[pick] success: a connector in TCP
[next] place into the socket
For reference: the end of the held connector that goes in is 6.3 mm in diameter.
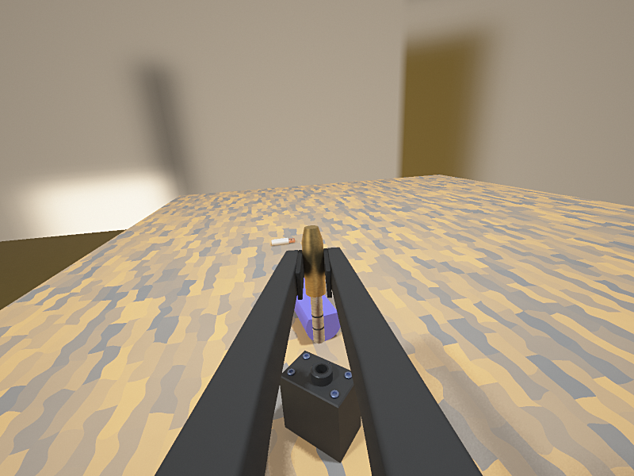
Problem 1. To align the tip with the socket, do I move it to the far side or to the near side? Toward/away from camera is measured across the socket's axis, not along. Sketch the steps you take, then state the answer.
Tip at [319, 341], socket at [321, 368]
Gap along the axis ≈ 22.6 mm
Pushed straight in, it lands at [321, 373]
Its miss has a component of 4.5 px to the near side
Scale that way ≈ 1.29 px/mm
Offset = 4.5 / 1.29 = 3.5 mm
Answer: Far side

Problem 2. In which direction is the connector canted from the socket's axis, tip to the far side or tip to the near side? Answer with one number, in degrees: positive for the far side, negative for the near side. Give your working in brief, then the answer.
If it were straight, the connector would be seen about 52° from end-on
It's seen about 54° from end-on
Its rear end leans 54 - 52 = 2° to the far side, so its tip points to the near side
Answer: -2
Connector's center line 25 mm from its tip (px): [316, 300]
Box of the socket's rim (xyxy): [315, 364, 327, 373]
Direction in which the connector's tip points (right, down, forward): [0.06, 0.96, 0.28]
